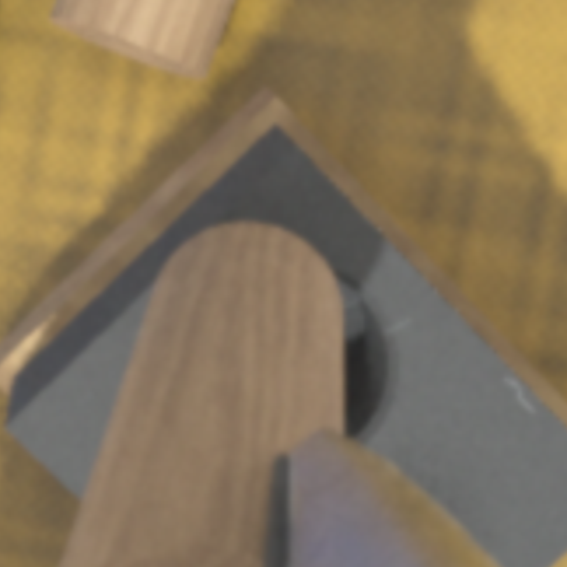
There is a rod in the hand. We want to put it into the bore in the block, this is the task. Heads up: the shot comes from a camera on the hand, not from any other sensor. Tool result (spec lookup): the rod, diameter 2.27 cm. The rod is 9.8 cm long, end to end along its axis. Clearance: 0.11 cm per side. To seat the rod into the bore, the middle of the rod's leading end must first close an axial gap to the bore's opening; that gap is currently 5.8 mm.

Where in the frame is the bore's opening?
[289, 369]

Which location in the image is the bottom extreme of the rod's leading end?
[248, 406]

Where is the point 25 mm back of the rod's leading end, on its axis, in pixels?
[236, 379]

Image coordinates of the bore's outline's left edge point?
[187, 372]

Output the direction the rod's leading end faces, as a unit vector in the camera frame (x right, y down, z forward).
[-0.01, -0.31, 0.95]

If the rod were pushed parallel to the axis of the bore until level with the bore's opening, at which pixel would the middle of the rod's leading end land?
[243, 306]

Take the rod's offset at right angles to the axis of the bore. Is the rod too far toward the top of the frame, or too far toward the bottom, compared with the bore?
Too far toward the top

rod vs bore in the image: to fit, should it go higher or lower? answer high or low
low

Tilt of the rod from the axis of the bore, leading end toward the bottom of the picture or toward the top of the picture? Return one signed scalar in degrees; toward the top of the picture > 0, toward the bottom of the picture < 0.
5

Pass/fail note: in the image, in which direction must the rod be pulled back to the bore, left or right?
Right
